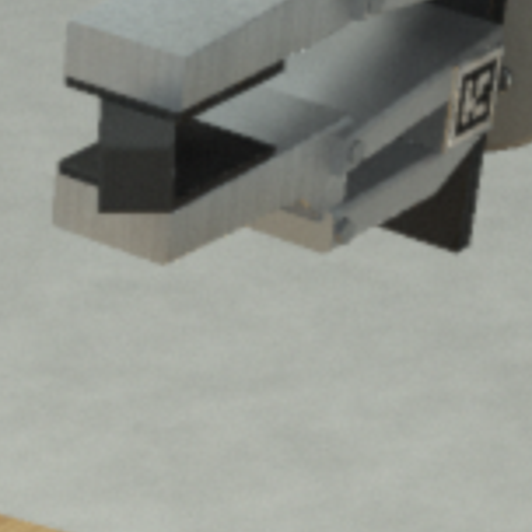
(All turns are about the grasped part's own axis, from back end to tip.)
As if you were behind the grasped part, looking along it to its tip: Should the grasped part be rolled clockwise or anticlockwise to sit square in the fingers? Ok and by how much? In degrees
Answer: 4 degrees anticlockwise
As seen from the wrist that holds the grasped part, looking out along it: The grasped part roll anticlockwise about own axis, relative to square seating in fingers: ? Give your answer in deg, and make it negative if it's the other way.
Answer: -4
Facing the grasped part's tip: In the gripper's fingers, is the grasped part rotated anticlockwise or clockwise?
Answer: anticlockwise
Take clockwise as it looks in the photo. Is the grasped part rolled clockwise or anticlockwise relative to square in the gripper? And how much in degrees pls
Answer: 4 degrees anticlockwise
